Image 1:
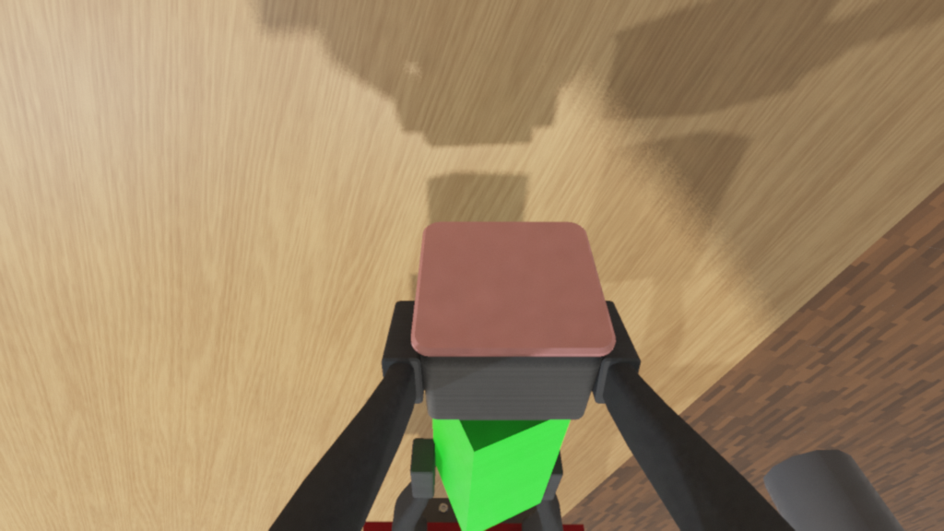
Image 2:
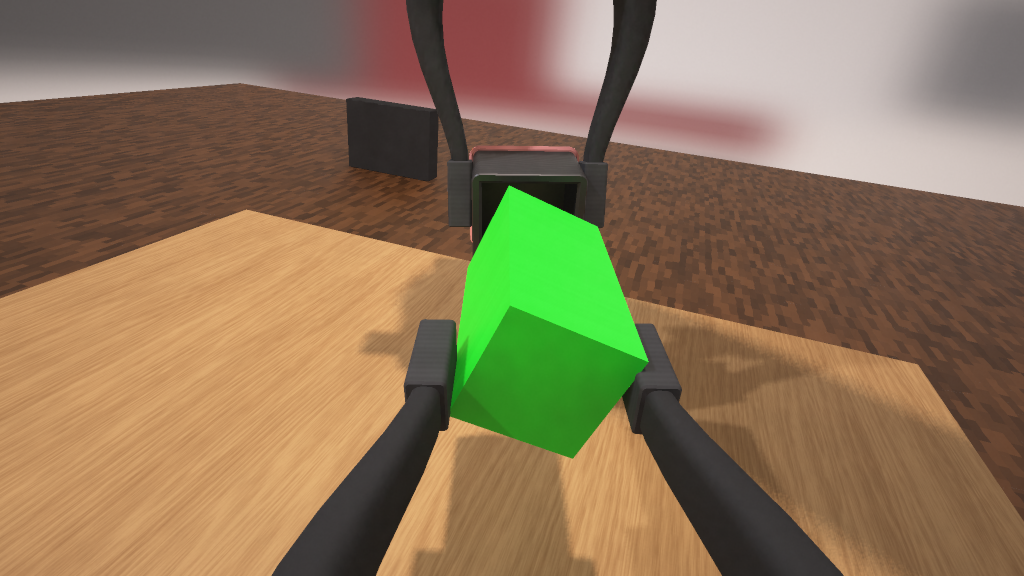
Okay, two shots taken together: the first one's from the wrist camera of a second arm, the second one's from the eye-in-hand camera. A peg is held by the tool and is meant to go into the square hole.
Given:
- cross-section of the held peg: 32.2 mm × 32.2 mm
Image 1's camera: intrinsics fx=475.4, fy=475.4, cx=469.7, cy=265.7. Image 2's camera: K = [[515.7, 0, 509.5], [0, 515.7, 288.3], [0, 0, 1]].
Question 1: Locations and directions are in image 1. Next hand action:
Swing the peg's back end 2 deg right, pivoting on its tip. Roll it 24 deg counterclockwise, as seen from its back end. Then guide it straight in.
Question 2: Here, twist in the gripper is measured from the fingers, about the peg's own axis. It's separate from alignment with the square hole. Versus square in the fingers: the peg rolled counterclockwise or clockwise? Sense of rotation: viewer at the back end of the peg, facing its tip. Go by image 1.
Clockwise
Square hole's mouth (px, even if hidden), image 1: (502, 354)
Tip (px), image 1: (500, 384)
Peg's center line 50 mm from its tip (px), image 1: (489, 458)
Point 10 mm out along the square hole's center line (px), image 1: (500, 374)
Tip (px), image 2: (531, 247)
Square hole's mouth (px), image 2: (528, 228)
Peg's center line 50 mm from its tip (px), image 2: (539, 334)
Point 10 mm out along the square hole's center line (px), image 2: (530, 240)
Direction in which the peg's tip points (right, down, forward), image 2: [0.00, -0.50, 0.86]
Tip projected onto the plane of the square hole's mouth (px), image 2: (527, 228)
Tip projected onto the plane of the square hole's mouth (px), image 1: (502, 354)
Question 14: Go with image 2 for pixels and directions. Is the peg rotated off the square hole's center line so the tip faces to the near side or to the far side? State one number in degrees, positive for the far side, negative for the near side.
+1
